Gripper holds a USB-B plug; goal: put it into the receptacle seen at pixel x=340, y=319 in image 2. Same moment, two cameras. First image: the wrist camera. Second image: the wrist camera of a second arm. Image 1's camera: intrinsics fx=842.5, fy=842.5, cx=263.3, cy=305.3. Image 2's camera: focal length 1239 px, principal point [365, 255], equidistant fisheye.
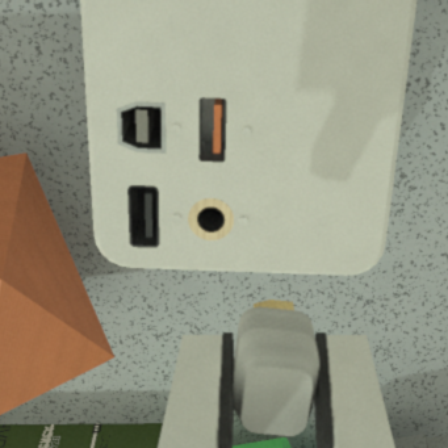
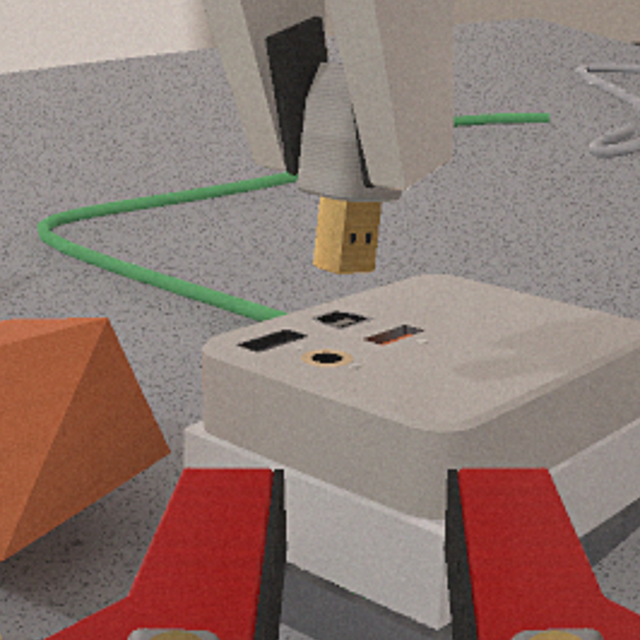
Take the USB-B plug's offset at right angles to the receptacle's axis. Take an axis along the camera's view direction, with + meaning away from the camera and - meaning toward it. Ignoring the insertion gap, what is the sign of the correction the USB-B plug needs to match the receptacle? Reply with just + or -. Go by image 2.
+
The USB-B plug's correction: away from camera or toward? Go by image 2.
Away from the camera.
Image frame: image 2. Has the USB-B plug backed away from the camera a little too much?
No
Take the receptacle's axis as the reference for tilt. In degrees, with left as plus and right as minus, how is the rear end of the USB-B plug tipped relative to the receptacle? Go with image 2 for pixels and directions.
-4.8°
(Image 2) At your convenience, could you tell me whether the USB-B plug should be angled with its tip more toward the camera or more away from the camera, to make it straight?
Away
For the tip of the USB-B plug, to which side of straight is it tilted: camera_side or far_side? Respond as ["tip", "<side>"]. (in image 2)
["tip", "camera_side"]
